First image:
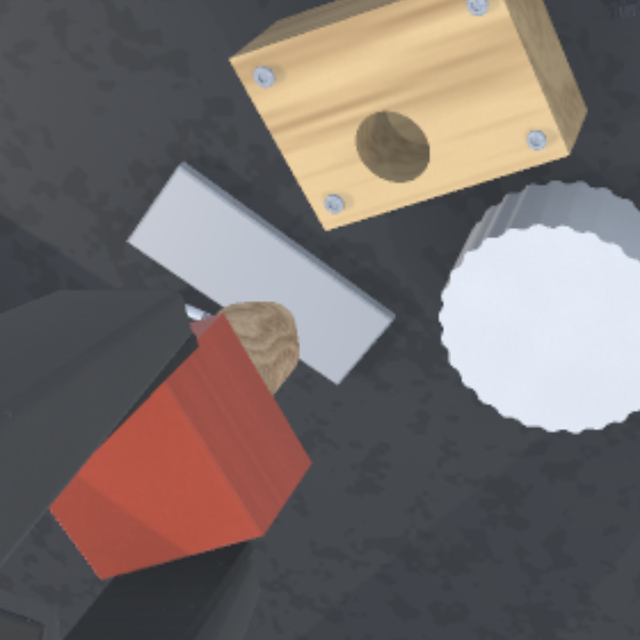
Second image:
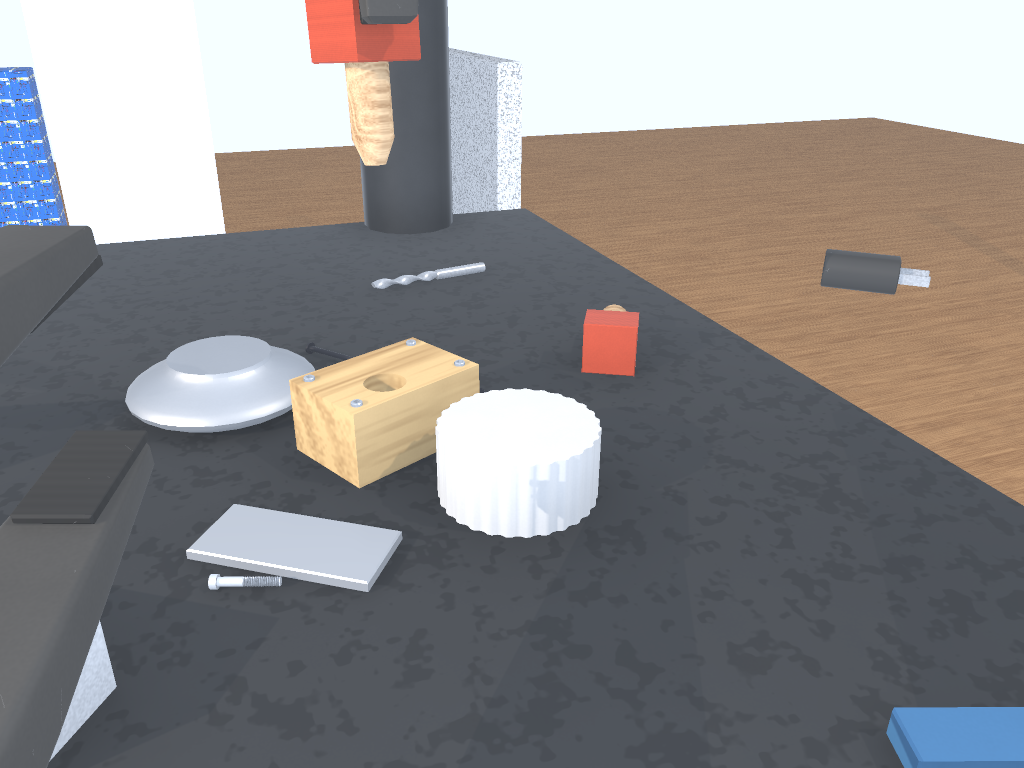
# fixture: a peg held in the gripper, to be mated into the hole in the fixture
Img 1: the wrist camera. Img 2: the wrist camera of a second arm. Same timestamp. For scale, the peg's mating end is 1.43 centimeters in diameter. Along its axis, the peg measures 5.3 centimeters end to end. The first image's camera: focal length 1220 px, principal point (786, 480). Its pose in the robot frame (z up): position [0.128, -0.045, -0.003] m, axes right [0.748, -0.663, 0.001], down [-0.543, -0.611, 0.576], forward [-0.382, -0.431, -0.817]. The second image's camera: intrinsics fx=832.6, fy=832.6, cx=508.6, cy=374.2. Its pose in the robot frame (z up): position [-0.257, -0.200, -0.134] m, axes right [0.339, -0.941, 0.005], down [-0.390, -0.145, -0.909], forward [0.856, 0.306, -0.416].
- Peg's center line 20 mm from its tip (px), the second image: (370, 102)
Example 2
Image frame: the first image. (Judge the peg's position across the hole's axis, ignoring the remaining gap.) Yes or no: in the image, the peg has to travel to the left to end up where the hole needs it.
Yes
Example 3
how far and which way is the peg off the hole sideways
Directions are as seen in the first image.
1.4 mm right
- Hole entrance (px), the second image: (384, 382)
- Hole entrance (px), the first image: (392, 147)
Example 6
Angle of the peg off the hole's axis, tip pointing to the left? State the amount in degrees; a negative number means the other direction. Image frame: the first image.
0
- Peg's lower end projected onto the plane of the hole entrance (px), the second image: (388, 382)
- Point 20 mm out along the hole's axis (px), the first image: (368, 181)
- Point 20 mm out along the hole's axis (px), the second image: (381, 333)
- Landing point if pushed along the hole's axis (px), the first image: (399, 149)
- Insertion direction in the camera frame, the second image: [0.00, 0.91, 0.42]
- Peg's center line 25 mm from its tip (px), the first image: (214, 388)
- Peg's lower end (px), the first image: (273, 321)
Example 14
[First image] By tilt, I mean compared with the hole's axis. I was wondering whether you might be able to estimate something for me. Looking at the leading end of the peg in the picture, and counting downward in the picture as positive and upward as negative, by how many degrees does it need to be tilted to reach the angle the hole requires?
-4°
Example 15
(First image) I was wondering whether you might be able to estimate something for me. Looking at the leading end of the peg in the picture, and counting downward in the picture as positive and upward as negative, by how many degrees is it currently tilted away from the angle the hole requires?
+4°
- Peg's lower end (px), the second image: (375, 164)
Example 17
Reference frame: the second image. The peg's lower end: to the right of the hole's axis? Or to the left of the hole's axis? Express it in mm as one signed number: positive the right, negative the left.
+1.4
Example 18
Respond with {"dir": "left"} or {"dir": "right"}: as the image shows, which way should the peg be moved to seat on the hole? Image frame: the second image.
{"dir": "left"}
